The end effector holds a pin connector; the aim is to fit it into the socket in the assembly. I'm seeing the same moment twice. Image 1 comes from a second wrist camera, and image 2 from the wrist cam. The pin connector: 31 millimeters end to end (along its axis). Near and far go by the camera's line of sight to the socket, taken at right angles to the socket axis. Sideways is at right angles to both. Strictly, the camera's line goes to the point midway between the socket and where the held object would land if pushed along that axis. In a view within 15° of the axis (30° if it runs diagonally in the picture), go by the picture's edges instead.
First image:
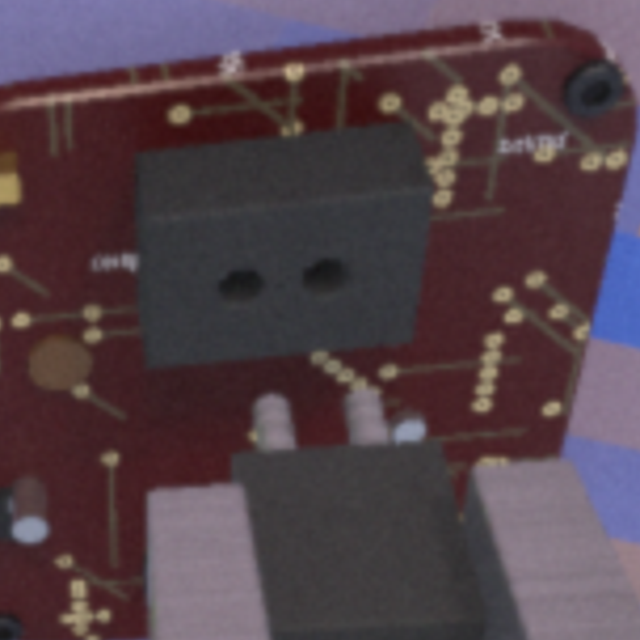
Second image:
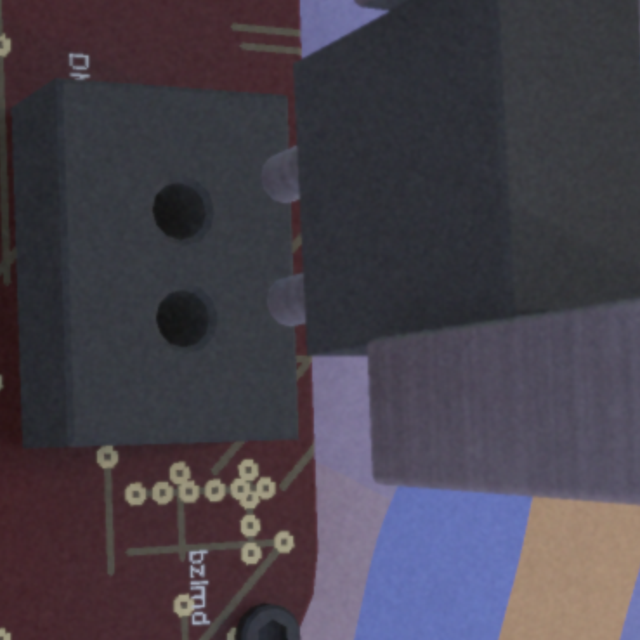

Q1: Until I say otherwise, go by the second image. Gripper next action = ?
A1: It's lined up and straight, so slide it straight in.
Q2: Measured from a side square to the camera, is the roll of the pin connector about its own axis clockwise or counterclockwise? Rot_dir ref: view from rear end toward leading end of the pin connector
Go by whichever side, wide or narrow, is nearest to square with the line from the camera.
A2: clockwise
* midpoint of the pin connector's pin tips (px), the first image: (315, 405)
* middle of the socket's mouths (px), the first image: (283, 284)
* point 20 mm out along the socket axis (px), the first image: (315, 420)
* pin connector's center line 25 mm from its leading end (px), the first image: (354, 605)
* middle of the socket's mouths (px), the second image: (183, 264)
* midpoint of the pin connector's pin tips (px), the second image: (286, 240)
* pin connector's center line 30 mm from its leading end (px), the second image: (563, 145)
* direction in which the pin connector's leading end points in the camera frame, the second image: [-0.48, 0.05, 0.88]
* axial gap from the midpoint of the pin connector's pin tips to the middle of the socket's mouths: 17.8 mm
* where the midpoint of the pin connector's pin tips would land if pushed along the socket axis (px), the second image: (181, 269)
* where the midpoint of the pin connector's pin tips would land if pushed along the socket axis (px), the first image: (287, 285)
